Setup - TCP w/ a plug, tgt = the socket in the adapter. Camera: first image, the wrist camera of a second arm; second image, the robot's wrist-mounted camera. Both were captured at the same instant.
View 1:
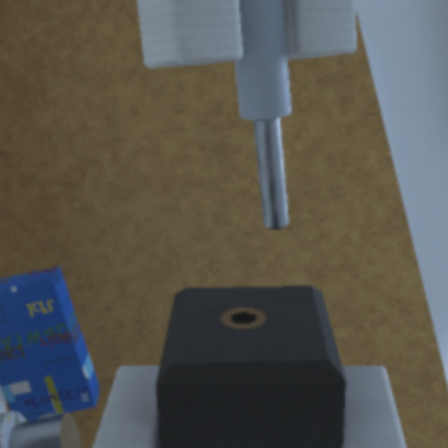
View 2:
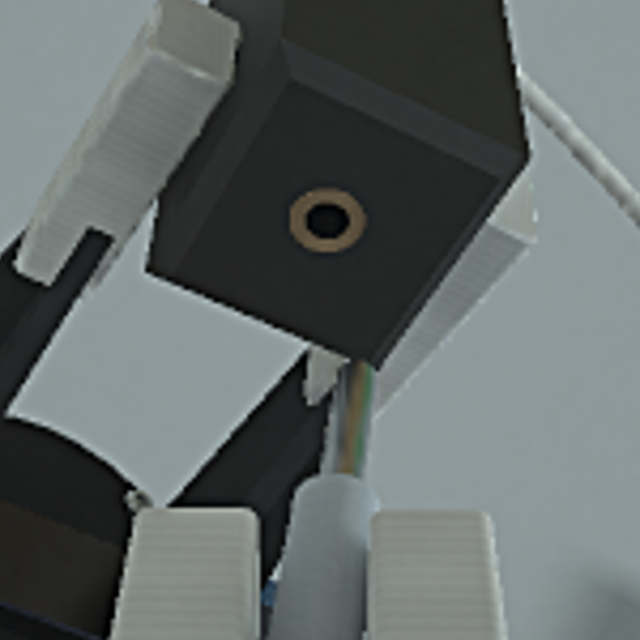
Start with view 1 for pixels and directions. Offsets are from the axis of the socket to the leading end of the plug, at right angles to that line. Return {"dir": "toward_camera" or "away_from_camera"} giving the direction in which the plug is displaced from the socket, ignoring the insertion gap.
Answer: {"dir": "toward_camera"}

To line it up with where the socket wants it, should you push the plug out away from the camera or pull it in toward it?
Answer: Push out

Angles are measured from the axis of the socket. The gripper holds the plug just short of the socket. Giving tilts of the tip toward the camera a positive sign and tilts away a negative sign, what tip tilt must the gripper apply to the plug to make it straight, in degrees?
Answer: +2°

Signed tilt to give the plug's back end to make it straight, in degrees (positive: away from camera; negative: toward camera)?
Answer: +2°

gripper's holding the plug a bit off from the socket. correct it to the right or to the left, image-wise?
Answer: to the left

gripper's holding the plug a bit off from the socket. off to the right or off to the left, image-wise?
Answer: to the right

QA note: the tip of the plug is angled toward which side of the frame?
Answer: Right
